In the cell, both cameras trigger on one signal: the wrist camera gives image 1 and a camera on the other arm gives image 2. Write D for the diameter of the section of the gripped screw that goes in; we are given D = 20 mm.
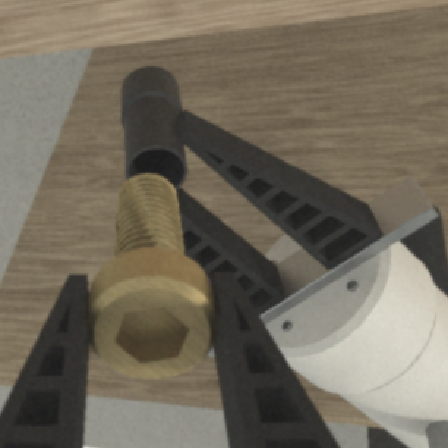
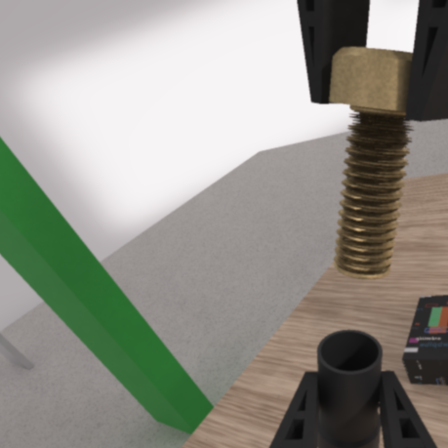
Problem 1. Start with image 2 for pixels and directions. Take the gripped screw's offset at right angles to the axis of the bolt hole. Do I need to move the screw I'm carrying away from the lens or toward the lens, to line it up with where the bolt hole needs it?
I need to move it toward the lens.

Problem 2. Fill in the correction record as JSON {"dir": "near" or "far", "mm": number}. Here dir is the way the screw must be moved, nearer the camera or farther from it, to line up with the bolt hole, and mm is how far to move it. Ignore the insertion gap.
{"dir": "near", "mm": 10.3}

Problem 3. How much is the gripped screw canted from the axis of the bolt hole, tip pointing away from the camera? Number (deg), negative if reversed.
-8

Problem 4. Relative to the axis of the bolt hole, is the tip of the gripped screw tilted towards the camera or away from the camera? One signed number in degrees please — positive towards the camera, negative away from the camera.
8

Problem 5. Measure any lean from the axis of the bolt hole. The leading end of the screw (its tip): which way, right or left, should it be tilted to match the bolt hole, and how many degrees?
Right, 5°

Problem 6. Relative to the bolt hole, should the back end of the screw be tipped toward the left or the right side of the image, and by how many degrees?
Toward the left side, 5 degrees
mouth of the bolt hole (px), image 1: (156, 171)
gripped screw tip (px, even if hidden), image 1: (147, 198)
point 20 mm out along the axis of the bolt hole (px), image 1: (159, 206)
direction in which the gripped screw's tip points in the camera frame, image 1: [0.01, -0.43, 0.90]
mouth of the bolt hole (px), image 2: (349, 350)
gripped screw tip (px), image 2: (361, 268)
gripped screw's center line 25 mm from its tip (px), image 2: (371, 195)
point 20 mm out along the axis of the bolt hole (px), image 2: (350, 304)
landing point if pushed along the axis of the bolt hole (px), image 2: (359, 332)
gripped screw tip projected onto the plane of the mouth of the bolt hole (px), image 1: (144, 150)
